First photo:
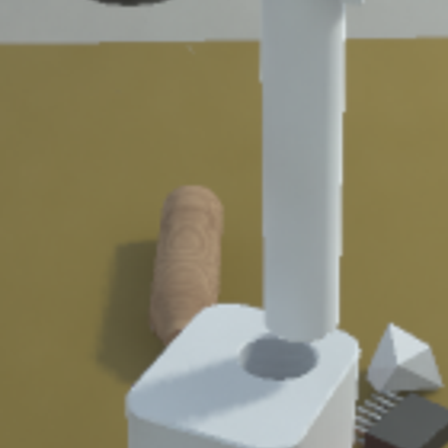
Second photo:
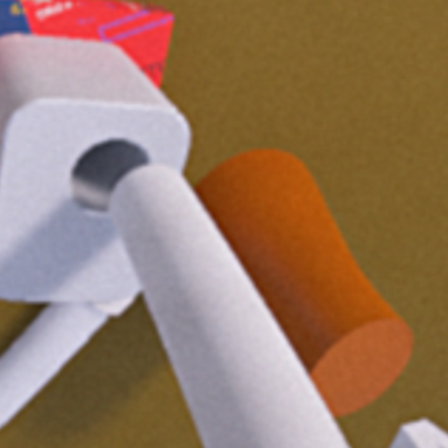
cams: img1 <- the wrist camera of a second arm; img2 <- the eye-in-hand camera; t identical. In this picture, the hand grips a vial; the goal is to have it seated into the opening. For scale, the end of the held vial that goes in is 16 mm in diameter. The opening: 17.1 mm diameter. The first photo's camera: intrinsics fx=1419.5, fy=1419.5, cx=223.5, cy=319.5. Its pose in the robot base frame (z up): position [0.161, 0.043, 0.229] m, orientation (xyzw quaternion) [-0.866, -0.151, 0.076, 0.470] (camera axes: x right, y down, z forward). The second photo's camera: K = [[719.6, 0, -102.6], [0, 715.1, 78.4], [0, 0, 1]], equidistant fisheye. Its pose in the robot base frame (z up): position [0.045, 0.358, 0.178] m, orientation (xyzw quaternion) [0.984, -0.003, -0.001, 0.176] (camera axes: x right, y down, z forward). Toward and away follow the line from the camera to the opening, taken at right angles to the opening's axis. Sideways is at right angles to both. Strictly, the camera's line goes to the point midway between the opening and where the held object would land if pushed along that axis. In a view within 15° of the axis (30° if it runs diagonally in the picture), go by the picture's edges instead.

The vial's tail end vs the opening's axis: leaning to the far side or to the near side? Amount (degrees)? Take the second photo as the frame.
near side, 2°
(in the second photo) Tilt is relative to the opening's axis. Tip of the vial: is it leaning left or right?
Right.
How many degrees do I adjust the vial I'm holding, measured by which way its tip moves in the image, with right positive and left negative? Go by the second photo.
-2°
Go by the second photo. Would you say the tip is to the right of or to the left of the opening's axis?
right
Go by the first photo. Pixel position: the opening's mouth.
(277, 355)
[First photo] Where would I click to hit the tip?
(301, 324)
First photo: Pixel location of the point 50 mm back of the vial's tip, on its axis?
(302, 109)
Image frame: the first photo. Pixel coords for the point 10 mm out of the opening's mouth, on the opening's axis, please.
(278, 317)
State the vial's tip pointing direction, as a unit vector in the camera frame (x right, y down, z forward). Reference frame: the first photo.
[0.02, 0.85, 0.53]
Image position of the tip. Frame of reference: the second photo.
(147, 199)
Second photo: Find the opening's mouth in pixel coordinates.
(110, 178)
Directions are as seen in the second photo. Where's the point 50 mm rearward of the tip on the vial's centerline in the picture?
(236, 370)
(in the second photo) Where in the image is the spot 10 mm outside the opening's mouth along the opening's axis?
(124, 202)
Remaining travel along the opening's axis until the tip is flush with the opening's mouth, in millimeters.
9.2 mm
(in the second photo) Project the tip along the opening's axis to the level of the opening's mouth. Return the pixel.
(134, 177)
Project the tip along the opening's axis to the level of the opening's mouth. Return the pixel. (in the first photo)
(299, 360)
